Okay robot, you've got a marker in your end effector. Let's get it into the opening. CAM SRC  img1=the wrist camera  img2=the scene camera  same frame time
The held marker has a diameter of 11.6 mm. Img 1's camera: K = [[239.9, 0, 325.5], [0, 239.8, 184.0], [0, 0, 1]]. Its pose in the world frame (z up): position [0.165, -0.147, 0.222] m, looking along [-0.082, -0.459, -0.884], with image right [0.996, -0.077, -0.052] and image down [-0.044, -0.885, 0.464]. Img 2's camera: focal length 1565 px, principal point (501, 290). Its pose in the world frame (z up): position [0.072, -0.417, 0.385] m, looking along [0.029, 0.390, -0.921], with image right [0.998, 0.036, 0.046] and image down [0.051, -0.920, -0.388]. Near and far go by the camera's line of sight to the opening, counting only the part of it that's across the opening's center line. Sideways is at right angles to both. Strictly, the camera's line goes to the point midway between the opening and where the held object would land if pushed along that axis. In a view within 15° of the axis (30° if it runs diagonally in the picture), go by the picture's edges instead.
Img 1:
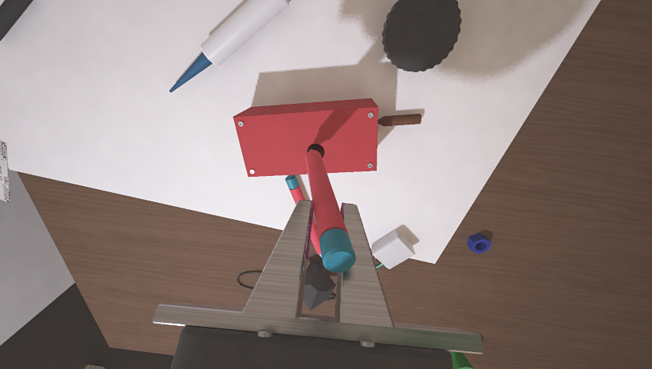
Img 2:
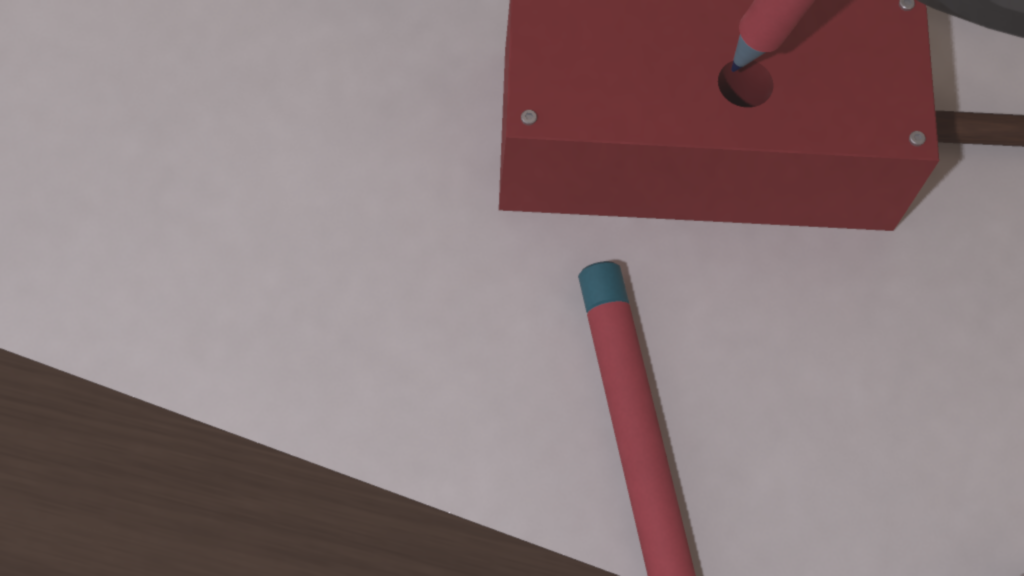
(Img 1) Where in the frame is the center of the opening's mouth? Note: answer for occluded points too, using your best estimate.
(315, 152)

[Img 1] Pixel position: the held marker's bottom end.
(311, 149)

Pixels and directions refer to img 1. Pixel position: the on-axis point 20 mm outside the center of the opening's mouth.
(313, 161)

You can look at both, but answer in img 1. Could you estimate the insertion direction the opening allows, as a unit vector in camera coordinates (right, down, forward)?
[0.05, -0.46, 0.88]

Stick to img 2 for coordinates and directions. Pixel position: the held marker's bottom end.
(733, 70)

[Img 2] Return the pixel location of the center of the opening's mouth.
(745, 83)

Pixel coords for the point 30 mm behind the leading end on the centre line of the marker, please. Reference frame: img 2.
(779, 6)

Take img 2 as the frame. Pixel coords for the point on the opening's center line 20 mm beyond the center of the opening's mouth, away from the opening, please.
(761, 40)

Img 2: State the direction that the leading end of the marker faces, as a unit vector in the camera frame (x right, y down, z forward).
[-0.23, 0.37, 0.90]

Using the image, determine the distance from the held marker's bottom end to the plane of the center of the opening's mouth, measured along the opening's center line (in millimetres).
1 mm

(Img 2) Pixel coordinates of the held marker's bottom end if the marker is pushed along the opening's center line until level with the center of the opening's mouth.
(732, 72)

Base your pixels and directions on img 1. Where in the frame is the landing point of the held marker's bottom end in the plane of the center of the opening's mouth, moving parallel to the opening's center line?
(311, 148)

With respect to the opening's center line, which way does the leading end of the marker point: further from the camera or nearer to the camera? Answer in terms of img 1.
further

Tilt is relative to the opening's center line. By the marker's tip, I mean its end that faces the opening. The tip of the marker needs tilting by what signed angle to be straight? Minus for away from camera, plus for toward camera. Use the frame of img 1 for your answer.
+4°

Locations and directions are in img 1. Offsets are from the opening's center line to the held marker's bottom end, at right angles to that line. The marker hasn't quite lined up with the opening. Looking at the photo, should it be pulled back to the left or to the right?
It should be pulled back to the right.

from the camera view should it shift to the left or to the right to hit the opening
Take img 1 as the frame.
to the right

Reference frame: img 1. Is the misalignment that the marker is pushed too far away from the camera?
No

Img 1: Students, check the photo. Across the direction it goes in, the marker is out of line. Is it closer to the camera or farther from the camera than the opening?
Closer
